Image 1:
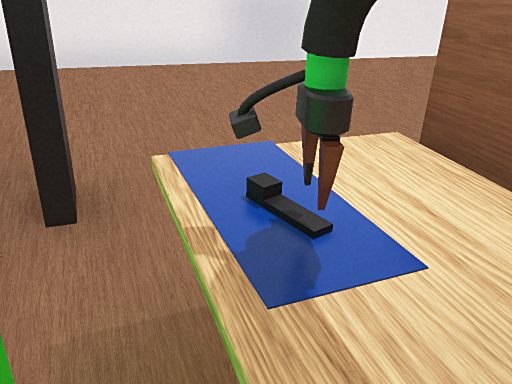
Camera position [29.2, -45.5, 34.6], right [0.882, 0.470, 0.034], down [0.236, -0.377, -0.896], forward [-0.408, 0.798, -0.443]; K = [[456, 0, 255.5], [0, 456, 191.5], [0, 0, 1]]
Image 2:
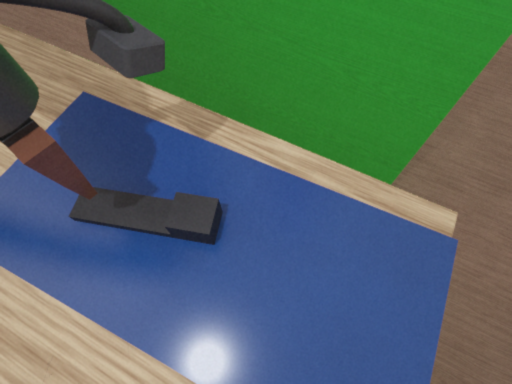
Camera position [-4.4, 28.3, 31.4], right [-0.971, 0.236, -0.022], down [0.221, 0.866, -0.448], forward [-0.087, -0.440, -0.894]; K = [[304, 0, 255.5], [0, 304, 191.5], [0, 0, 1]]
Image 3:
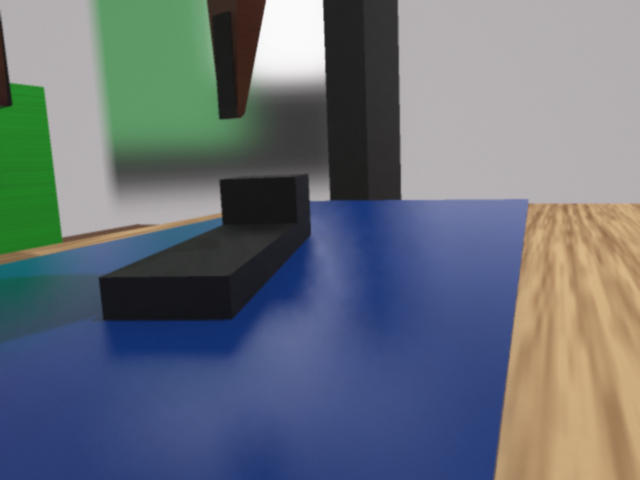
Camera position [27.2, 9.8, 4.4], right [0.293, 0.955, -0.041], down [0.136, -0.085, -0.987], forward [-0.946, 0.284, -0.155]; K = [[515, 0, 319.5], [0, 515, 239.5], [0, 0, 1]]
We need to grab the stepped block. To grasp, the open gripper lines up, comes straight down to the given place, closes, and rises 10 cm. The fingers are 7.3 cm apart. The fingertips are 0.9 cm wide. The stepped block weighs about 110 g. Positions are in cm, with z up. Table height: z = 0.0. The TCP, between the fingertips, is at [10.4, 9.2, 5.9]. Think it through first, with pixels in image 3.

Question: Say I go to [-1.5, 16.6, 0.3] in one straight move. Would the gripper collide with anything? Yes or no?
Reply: Path of the gripper's tip: [136, 114] to [290, 231]
Height above the table: 5.9 cm to 0.3 cm
After 6.9 cm, a finger hits the stepped block at [285, 177].
Answer: Yes
